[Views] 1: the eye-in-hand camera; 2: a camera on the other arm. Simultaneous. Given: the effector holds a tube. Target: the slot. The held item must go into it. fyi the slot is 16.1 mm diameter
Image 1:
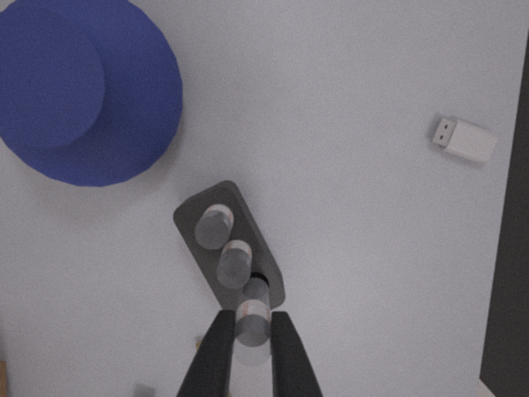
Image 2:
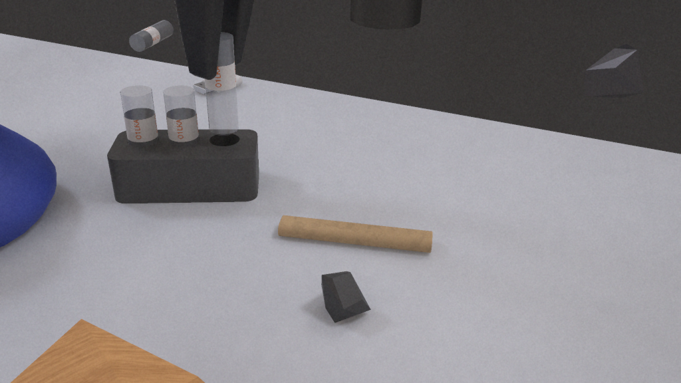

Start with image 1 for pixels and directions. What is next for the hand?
It's lined up and straight, so push it straight in.
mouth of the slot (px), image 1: (254, 285)
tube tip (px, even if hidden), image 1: (254, 290)
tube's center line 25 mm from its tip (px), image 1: (253, 315)
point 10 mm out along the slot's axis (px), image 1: (254, 293)
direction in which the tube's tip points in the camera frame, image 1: [-0.01, -0.19, 0.98]
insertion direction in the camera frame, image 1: [-0.01, -0.19, 0.98]
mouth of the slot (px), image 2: (224, 139)
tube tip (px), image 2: (224, 130)
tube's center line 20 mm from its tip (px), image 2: (221, 94)
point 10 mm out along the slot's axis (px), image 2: (223, 122)
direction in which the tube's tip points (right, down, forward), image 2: [-0.03, 0.86, 0.51]
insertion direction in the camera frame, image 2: [-0.03, 0.86, 0.51]
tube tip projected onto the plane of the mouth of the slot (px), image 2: (224, 139)
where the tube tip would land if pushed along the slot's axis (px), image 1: (254, 285)
